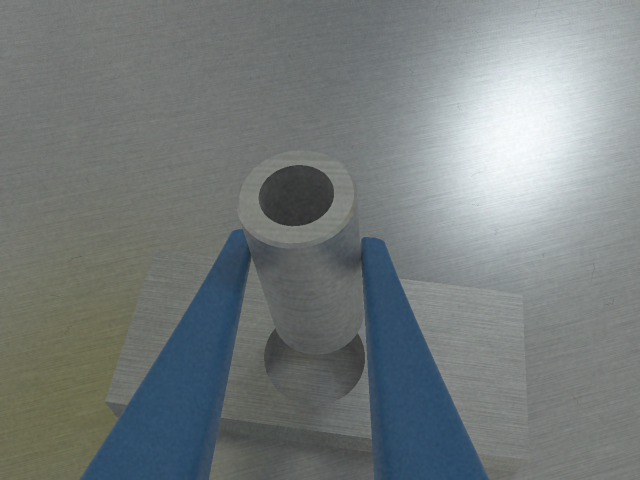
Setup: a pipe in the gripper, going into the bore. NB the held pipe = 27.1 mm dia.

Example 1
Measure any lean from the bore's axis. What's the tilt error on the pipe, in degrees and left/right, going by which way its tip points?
5.3° right
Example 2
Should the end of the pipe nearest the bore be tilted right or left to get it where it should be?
left
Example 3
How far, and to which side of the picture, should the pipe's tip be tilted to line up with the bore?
5.3° to the left
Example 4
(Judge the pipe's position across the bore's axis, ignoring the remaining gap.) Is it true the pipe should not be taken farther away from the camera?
Yes
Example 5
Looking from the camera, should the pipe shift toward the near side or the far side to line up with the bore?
Near side
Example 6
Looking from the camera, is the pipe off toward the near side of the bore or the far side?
Far side
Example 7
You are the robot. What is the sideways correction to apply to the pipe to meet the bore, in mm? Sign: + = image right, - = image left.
-1 mm
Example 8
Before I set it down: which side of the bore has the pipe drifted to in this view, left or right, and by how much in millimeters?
Right, 1 millimeter
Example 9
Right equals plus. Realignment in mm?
-1 mm
